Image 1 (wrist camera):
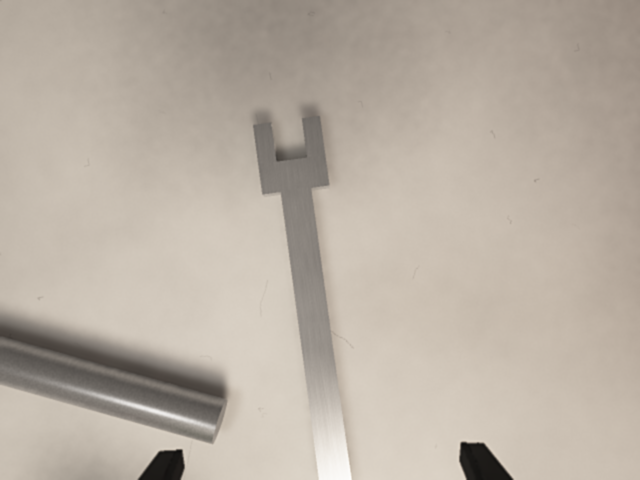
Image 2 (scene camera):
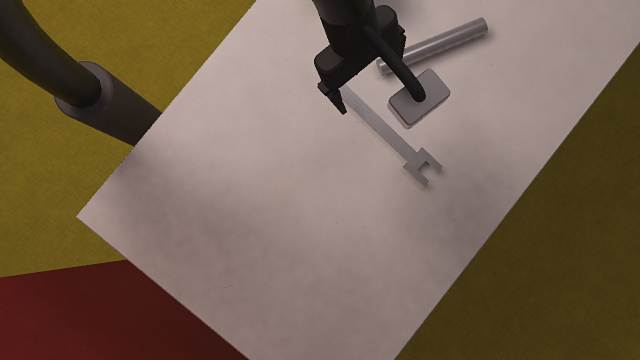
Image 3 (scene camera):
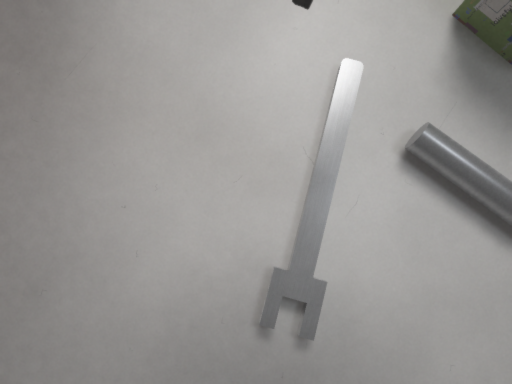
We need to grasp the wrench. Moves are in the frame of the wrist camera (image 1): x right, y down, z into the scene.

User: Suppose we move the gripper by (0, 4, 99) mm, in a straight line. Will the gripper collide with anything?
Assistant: No

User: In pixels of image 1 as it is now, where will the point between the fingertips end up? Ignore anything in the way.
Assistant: (321, 371)

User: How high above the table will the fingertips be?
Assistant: 43 mm

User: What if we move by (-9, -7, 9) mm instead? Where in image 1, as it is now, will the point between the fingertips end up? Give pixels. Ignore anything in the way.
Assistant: (292, 417)

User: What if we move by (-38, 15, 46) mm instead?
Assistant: (228, 438)

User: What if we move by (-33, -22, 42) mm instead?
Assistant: (236, 347)

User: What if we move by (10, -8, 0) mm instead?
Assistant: (353, 427)

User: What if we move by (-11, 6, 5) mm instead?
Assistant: (285, 467)

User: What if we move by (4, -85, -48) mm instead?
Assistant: (341, 135)

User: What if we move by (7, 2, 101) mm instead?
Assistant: (333, 365)
